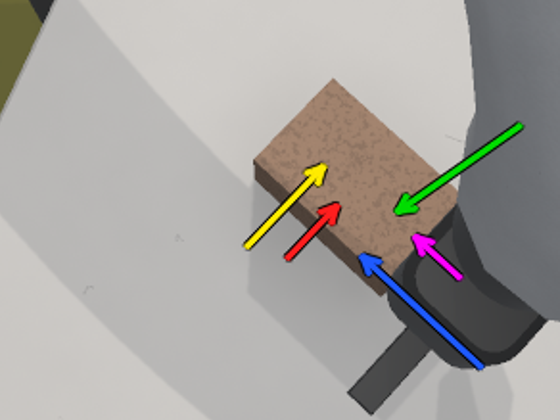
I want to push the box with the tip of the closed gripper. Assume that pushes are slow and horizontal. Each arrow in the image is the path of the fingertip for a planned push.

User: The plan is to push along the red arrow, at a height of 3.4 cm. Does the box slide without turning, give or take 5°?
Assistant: Yes
